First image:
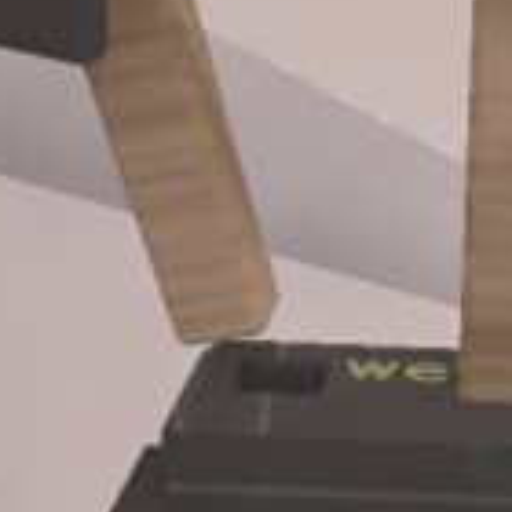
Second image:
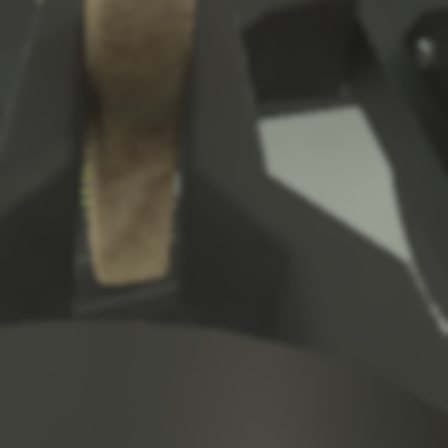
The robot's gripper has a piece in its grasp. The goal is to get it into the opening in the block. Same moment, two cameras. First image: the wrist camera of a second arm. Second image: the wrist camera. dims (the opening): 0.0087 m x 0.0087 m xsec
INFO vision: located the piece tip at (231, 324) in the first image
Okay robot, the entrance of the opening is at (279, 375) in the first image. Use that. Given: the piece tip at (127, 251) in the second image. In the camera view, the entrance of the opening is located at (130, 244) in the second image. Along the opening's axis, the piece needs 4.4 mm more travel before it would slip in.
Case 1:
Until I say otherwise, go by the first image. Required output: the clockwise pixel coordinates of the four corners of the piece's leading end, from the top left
(202, 314), (277, 302), (261, 334), (183, 347)
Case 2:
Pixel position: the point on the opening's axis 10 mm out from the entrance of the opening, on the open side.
(275, 268)
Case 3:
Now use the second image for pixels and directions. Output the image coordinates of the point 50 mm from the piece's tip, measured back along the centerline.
(137, 5)
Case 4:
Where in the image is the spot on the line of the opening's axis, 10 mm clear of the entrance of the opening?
(122, 193)
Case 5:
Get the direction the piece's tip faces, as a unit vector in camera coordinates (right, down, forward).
[-0.03, 0.53, 0.85]
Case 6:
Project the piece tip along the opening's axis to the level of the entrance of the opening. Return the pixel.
(130, 272)
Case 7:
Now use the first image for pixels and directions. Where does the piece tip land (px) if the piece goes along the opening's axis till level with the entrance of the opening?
(234, 369)
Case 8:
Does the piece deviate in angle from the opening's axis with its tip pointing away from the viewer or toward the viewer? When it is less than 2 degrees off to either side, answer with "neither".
neither
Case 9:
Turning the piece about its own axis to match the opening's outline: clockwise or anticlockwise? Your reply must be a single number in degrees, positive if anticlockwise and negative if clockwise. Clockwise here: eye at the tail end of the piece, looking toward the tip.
4
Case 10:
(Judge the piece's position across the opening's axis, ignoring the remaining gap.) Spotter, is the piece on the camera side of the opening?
No
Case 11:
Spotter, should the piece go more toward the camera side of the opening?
Yes
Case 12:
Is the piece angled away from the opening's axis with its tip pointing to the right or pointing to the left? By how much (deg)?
Right, 13 degrees
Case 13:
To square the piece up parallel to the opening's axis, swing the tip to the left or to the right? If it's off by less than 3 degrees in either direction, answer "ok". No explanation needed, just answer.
Left
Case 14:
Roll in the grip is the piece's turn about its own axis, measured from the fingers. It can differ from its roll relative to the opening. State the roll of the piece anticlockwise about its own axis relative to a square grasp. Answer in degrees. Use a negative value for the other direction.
12
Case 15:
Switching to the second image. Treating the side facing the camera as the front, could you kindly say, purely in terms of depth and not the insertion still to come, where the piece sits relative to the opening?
In front of it
